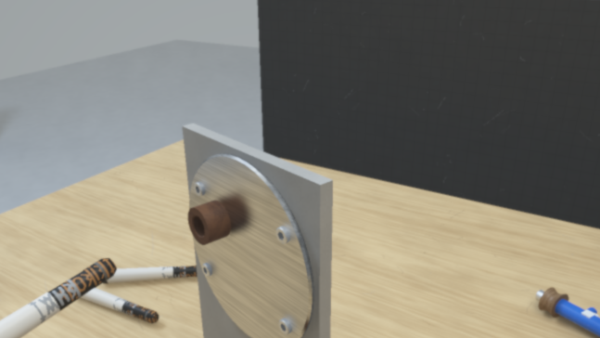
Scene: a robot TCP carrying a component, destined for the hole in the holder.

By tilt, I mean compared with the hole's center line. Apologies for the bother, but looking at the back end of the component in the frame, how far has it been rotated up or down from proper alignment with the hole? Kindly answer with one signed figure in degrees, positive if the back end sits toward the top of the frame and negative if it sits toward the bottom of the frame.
-12°
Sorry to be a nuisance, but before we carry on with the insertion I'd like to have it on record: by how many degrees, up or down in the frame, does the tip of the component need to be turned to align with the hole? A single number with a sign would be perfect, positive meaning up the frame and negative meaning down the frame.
-12°
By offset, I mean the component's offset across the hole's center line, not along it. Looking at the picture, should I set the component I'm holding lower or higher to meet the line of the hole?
higher
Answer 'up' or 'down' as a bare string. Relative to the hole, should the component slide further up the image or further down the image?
up
